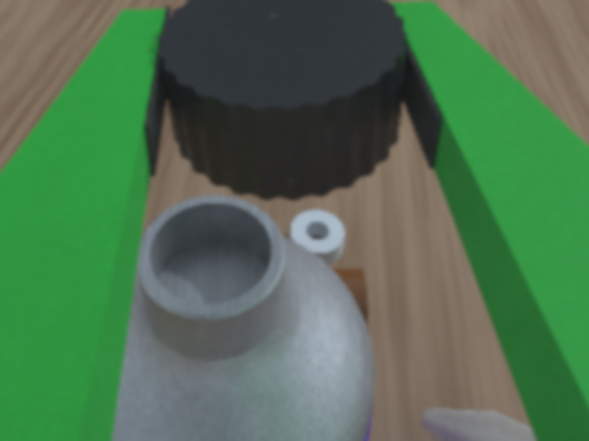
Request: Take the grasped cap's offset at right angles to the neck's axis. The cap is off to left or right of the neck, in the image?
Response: Right
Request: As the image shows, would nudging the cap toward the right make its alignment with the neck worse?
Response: Yes
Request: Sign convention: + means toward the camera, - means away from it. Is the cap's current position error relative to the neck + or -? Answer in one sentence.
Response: The error is +.
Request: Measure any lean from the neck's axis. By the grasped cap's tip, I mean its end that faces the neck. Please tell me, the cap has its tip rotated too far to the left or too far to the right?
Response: Too far to the right.
